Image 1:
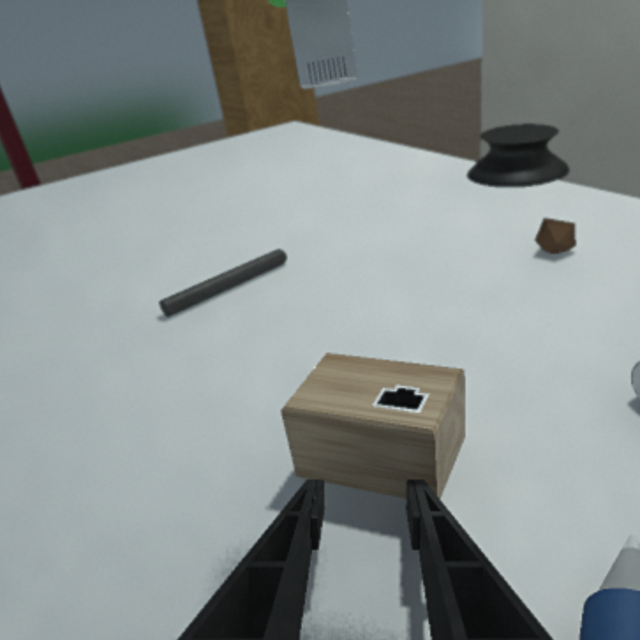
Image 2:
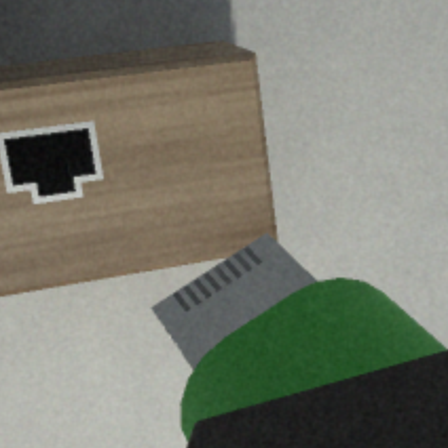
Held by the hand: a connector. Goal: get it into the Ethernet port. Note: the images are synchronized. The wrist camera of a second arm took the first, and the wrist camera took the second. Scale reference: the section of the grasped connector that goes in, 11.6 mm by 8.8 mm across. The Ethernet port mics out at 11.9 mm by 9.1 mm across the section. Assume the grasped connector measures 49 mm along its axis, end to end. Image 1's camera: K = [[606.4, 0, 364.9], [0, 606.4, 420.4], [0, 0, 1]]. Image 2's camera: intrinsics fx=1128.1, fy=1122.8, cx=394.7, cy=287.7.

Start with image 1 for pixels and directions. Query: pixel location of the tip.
(330, 83)
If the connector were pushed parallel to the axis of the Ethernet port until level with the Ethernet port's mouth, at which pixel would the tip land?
(368, 394)
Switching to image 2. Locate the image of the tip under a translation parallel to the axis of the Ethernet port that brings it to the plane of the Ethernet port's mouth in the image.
(119, 151)
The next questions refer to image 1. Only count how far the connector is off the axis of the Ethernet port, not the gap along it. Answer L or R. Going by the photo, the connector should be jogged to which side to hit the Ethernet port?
R
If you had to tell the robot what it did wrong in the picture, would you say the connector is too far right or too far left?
I'd say it's too far left.
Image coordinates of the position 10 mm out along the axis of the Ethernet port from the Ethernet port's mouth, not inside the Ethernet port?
(398, 369)
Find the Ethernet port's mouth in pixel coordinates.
(400, 400)
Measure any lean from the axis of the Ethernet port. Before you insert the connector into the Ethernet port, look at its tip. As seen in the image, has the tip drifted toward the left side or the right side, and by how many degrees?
The right side, 3 degrees
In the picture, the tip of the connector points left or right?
right
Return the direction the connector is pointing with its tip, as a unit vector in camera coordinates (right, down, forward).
[0.16, 0.89, 0.43]
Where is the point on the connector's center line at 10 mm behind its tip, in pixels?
(320, 26)
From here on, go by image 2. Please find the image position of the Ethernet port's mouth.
(50, 156)
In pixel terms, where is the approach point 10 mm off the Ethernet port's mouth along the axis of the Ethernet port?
(55, 168)
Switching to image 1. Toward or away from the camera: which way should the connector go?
Toward the camera
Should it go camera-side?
Yes.
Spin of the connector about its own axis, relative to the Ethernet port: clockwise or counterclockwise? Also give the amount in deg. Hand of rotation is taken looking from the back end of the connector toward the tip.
23° counterclockwise
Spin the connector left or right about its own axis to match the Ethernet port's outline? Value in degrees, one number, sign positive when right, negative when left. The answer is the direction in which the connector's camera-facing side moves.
-23
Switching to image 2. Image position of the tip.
(226, 296)
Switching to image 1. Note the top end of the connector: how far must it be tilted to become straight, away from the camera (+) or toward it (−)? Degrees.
-12°
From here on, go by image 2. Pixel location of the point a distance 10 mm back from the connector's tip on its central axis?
(269, 347)
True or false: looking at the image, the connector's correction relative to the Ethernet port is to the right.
False
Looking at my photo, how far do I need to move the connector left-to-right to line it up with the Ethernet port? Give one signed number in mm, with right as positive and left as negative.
-9.9 mm
